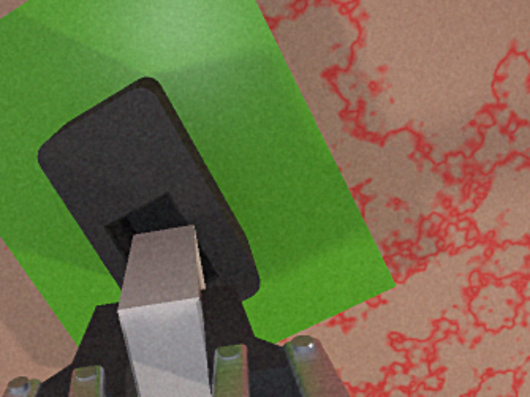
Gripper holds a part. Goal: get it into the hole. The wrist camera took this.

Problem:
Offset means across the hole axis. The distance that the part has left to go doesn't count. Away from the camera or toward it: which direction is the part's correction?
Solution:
Toward the camera.
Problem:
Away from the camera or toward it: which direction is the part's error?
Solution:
Away from the camera.
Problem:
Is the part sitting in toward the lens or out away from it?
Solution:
out
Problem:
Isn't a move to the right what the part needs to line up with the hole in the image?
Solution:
No
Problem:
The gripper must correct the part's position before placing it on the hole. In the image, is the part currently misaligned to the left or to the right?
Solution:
To the right
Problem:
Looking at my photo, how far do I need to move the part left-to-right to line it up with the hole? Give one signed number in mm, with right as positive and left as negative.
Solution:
-3.8 mm
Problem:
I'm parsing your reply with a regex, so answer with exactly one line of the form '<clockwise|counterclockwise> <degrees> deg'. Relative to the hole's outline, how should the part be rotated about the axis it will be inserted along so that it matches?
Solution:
counterclockwise 19 deg
